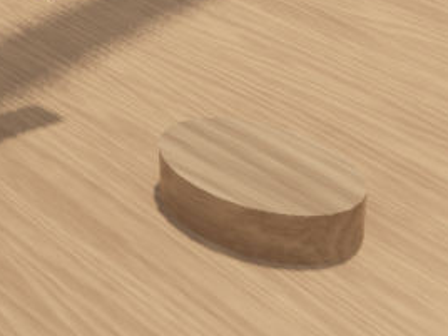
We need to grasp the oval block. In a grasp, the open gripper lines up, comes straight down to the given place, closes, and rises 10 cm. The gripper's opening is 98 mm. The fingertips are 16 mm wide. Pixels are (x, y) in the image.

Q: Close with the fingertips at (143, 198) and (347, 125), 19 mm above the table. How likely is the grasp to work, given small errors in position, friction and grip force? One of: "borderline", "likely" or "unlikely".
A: borderline
